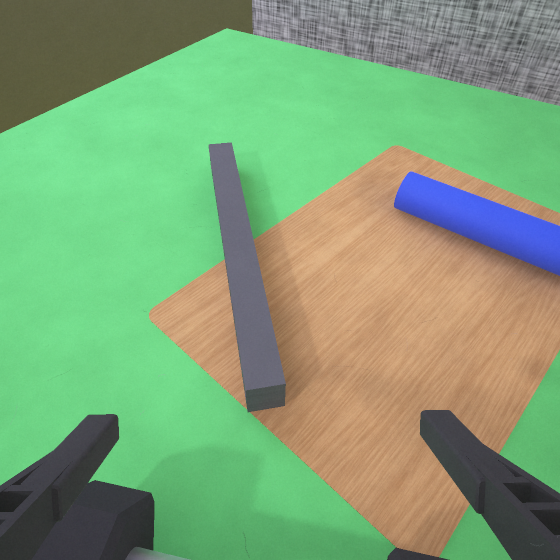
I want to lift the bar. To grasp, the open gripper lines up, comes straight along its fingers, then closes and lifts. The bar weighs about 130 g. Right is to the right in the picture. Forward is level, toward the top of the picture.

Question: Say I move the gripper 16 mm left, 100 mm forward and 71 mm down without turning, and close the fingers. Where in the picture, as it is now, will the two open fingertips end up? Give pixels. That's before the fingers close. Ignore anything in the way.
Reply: (165, 316) and (327, 315)

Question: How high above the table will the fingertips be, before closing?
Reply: 27 mm

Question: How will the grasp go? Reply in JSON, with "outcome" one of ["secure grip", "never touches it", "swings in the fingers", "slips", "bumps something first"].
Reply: {"outcome": "secure grip"}

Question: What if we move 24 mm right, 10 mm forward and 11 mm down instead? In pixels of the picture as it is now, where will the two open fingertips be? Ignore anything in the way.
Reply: (203, 414) and (473, 411)

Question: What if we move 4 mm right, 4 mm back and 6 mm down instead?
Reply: (134, 446) and (430, 442)

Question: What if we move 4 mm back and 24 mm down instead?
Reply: (133, 466) and (405, 462)

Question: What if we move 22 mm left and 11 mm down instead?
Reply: (62, 440) and (347, 436)
